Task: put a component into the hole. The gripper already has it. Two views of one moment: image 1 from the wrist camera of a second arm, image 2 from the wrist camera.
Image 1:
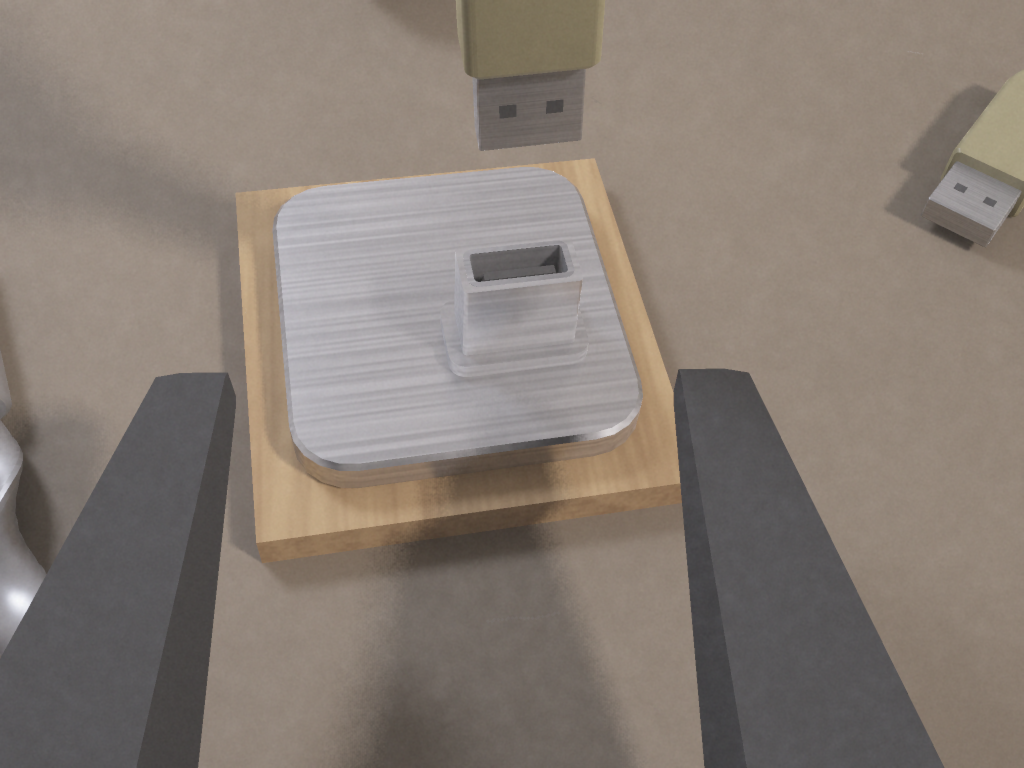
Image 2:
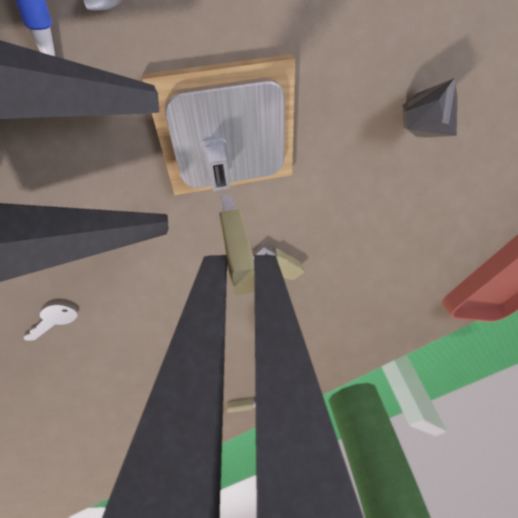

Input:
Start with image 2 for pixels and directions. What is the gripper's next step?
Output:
Swing the component's back end 3 deg away from the viewer, pivoting on its leading end. Roll it 2 deg anticlockwise, as seen from its back end. Then slide it straight in.
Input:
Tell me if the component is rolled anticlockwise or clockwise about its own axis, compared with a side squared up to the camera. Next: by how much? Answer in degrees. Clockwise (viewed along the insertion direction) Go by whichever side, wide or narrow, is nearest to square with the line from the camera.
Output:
6 deg clockwise
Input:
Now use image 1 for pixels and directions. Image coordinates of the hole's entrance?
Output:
(518, 263)
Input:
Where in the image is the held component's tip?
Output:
(527, 133)
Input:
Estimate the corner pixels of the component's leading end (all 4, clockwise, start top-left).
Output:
(474, 126), (575, 115), (582, 141), (479, 152)
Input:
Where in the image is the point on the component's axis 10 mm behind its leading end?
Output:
(528, 64)
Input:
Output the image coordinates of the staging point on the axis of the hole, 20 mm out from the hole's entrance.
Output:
(526, 147)
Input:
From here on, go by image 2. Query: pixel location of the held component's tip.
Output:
(227, 206)
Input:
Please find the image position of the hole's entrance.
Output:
(219, 175)
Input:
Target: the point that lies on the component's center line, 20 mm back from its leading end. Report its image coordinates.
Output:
(233, 237)
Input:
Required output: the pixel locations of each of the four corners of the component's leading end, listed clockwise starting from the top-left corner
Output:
(220, 195), (231, 193), (233, 216), (223, 218)
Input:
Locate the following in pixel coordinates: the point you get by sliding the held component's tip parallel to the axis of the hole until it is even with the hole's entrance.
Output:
(219, 176)
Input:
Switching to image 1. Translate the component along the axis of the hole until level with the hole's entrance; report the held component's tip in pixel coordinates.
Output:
(518, 263)
